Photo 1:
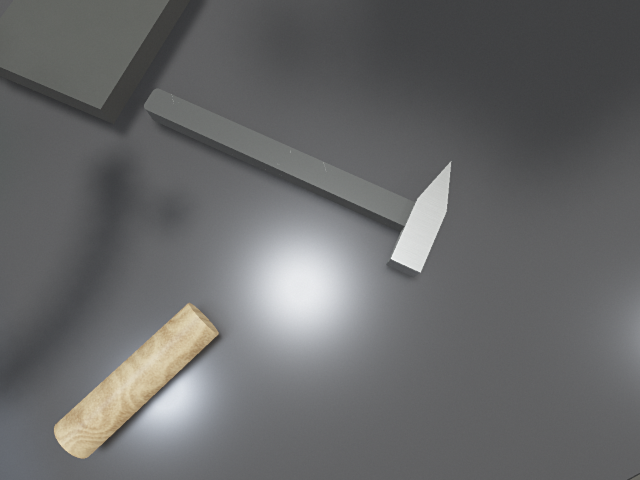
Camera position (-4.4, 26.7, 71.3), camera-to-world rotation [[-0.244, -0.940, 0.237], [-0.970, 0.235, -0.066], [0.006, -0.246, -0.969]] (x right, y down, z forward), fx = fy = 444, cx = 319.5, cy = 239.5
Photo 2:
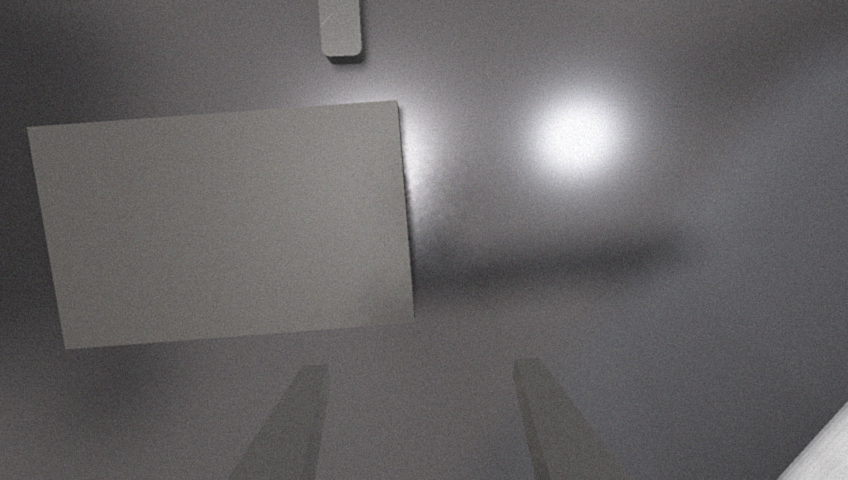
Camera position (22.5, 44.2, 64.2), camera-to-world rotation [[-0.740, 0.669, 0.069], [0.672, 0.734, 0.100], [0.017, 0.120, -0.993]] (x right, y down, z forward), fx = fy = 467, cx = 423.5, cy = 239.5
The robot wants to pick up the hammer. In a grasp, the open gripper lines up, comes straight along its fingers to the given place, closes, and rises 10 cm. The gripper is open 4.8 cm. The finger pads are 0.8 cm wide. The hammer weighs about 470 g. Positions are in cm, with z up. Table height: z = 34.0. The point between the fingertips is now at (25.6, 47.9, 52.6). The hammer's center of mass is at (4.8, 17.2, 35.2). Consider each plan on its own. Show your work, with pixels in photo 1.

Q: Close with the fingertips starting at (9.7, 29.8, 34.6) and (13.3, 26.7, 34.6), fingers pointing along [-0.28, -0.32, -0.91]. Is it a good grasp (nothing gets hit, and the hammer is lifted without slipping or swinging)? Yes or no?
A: Open fingertips: (242, 200) and (268, 154)
Their height above the table: 0.6 cm
Way in: a finger hits the hammer at (258, 144).
Answer: No

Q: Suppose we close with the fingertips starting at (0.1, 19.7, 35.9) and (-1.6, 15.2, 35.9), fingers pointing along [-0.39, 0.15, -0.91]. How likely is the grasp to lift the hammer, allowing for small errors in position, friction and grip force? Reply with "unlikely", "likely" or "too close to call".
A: Open fingertips: (387, 274) and (447, 282)
Their height above the table: 1.9 cm
Way in: clear.
The fingers overlap it by 0.8 cm from their tips.
They meet a corner or a slope.
That's too steep for friction to hold.
Answer: unlikely
